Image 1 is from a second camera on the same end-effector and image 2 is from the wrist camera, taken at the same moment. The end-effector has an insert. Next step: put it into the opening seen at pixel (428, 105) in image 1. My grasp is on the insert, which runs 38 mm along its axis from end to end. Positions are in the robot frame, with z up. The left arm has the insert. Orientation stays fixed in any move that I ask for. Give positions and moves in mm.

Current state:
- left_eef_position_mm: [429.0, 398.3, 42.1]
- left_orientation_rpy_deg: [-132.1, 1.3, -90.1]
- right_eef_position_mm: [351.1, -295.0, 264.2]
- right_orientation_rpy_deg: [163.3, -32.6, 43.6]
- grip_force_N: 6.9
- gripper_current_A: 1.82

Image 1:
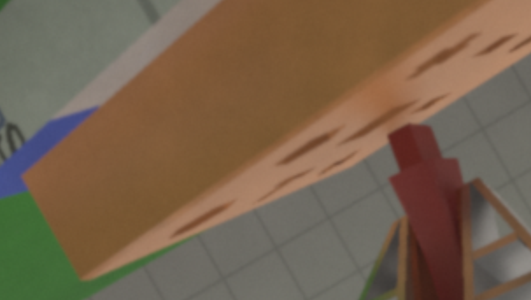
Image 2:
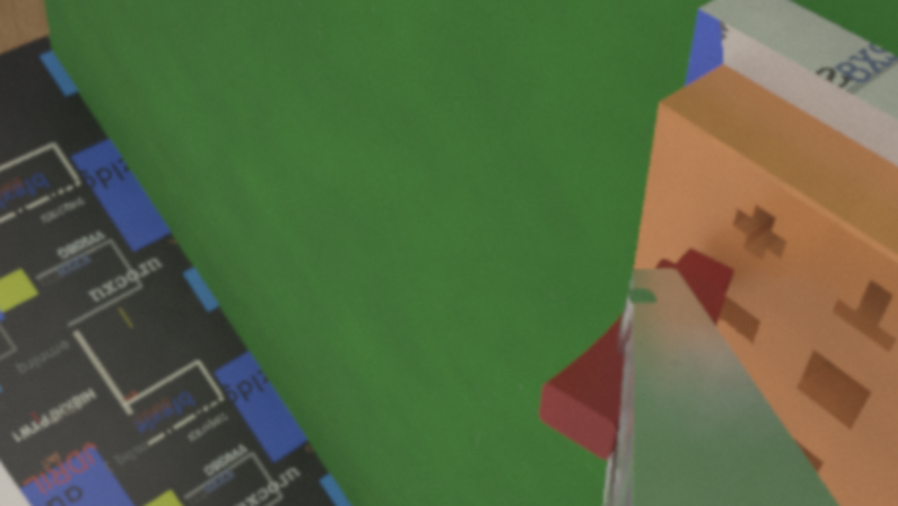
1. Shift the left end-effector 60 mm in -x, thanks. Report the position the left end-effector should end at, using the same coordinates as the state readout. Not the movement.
[369.0, 398.3, 42.1]
